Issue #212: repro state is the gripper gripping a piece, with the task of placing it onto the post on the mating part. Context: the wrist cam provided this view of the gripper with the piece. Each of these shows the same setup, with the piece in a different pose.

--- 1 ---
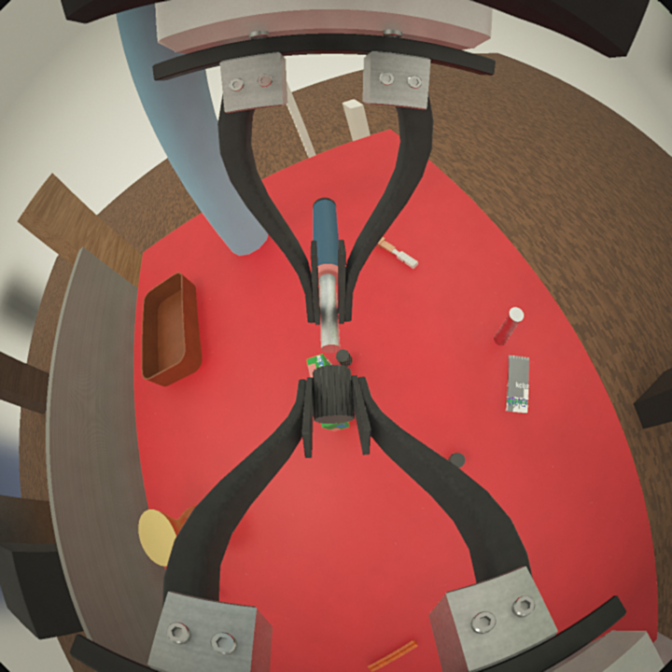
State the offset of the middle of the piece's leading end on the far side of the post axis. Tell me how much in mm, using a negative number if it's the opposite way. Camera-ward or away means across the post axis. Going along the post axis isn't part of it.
0.0
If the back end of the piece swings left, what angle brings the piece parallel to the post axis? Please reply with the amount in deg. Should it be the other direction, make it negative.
0
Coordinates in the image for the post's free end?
(330, 348)
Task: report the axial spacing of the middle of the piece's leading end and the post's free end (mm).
11.2 mm

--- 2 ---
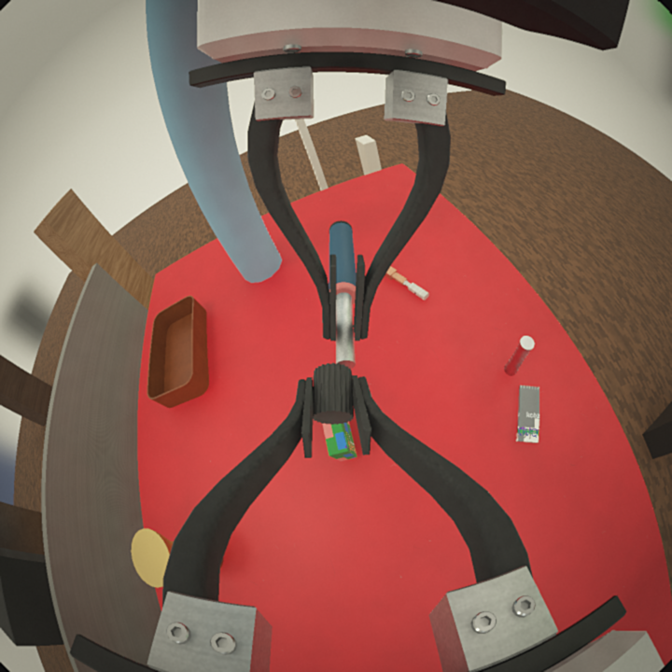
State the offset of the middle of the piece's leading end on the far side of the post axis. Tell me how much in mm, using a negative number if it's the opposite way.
0.1
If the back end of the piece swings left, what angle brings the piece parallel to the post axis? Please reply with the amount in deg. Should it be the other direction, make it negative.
0
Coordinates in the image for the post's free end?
(345, 365)
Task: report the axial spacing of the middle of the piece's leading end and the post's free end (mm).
3.5 mm

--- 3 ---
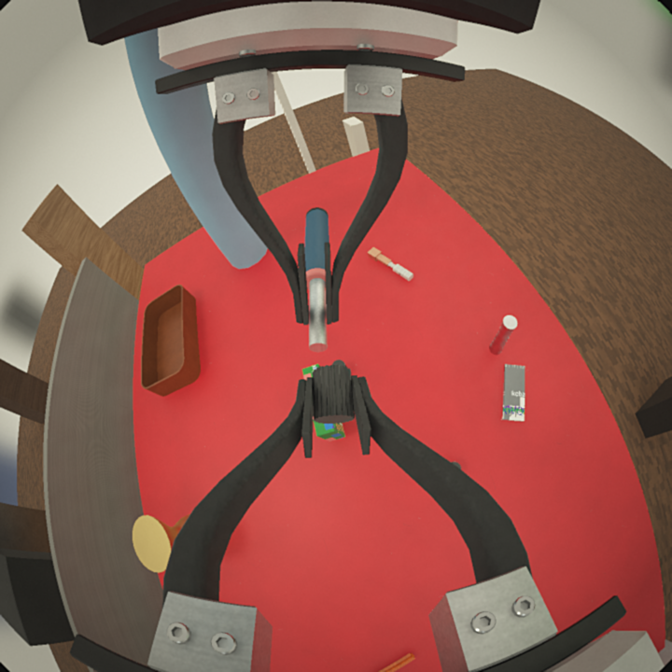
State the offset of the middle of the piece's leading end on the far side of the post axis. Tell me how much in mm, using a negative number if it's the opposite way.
-2.8
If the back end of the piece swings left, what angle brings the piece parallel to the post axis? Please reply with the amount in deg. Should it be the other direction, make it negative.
1
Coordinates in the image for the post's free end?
(318, 347)
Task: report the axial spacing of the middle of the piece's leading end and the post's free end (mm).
13.9 mm
